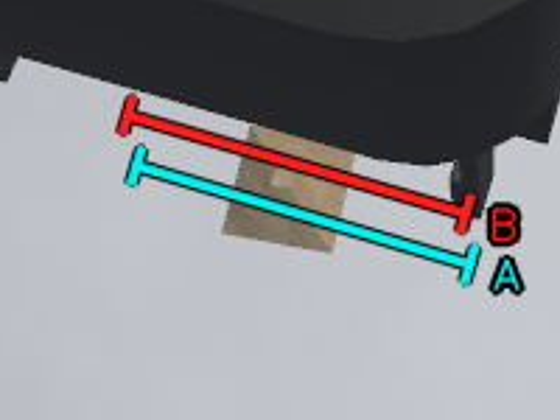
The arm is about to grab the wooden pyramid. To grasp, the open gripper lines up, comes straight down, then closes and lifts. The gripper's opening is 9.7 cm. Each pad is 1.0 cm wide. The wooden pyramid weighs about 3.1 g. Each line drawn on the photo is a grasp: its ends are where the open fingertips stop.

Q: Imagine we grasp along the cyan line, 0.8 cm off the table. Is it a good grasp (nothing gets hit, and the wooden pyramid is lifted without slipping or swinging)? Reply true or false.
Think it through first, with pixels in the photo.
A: Open fingertips: (136, 165) and (469, 264)
Way in: clear.
The fingers overlap it by 0.5 cm from their tips.
They meet a corner or a slope.
That's too steep for friction to hold.
Answer: false
